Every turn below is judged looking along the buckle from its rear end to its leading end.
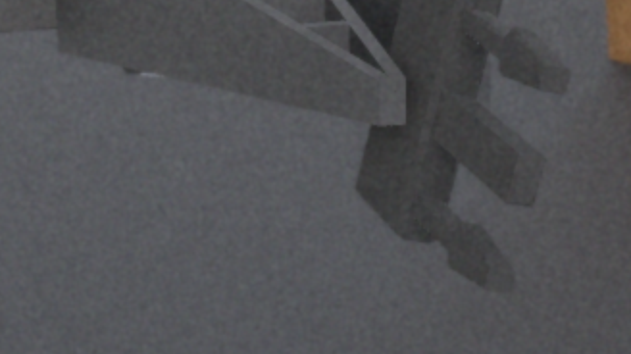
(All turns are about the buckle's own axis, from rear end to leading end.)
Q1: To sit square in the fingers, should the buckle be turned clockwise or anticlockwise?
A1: clockwise
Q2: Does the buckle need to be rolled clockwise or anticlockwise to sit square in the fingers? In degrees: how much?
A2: clockwise, 15°
